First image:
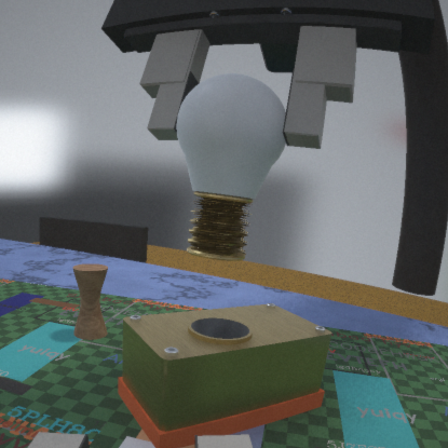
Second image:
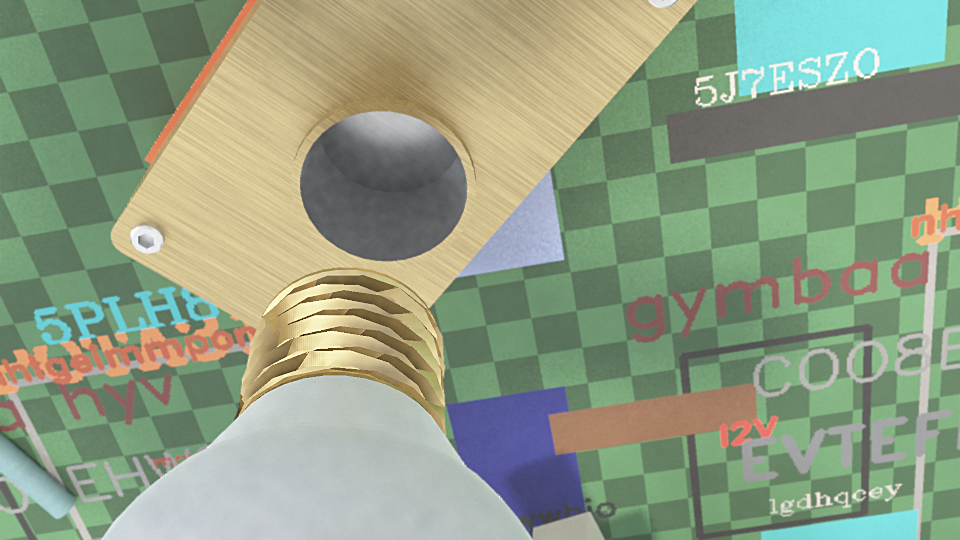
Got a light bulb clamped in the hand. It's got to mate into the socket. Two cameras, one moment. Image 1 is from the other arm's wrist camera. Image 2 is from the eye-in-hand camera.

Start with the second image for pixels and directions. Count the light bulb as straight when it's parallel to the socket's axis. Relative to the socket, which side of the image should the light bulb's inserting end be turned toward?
Right
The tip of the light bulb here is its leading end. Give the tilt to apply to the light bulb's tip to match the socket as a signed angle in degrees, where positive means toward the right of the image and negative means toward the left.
+2°
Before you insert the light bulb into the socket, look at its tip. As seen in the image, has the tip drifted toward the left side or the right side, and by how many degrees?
The left side, 2 degrees
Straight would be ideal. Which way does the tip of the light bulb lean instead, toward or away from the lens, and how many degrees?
Away from the lens, 2°
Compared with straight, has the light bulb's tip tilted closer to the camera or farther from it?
Farther from the camera.
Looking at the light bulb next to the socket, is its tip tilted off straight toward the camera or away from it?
Its tip is tilted off away from the camera.
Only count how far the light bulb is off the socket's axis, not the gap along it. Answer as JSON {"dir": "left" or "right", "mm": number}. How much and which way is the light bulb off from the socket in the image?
{"dir": "left", "mm": 2}
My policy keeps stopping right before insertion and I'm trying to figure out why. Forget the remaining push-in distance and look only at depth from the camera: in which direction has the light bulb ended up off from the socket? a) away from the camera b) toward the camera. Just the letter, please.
a
